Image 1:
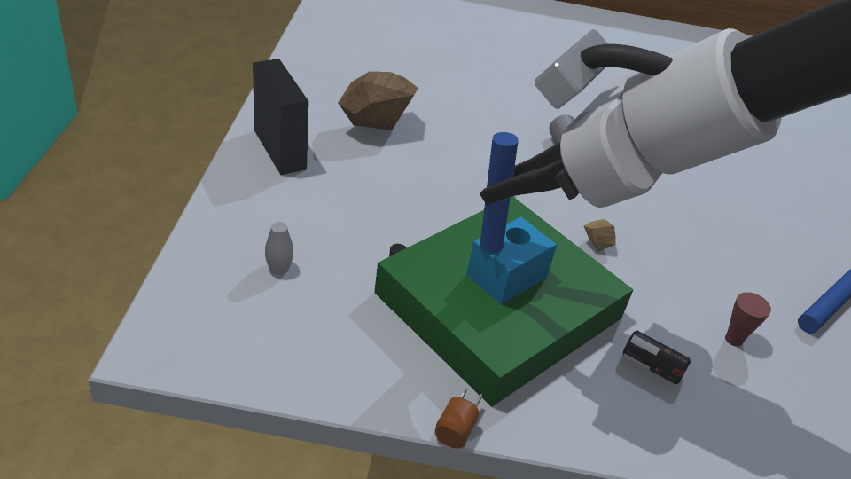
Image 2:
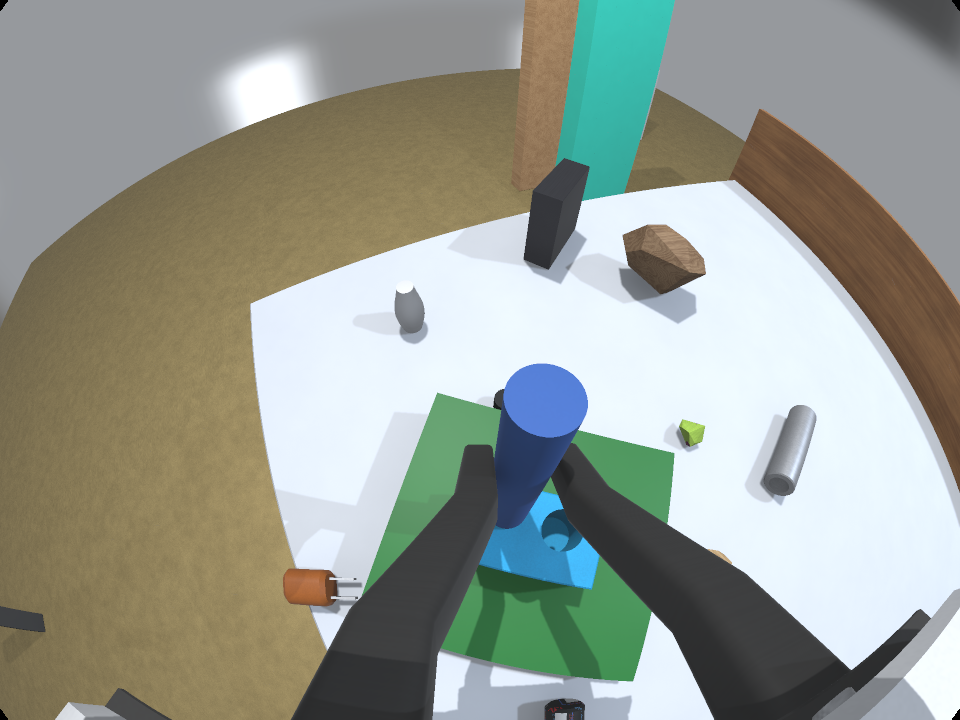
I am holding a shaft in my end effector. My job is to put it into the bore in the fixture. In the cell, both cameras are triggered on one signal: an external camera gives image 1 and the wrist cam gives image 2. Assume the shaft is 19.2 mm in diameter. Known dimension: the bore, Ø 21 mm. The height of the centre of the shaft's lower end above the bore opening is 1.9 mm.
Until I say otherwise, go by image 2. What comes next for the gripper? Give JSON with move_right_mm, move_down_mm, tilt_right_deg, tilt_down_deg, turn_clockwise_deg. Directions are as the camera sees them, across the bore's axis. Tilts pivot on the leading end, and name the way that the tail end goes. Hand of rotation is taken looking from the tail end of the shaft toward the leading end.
{"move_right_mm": 26.7, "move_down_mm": 11.2, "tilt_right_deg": 0, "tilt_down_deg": 5, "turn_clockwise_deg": 0}
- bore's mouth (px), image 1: [518, 235]
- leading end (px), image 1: [491, 245]
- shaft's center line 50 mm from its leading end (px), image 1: [498, 195]
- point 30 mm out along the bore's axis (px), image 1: [525, 208]
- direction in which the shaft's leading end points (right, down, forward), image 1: [-0.05, 0.77, 0.63]
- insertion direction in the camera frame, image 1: [-0.12, 0.73, 0.67]
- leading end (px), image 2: [506, 509]
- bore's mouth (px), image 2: [562, 530]
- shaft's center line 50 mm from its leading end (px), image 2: [519, 475]
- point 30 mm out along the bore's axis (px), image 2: [579, 522]
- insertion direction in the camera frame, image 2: [-0.02, 0.53, 0.85]
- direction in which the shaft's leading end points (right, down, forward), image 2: [-0.02, 0.60, 0.80]
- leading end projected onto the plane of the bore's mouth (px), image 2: [506, 509]
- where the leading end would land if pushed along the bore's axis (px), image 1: [491, 246]
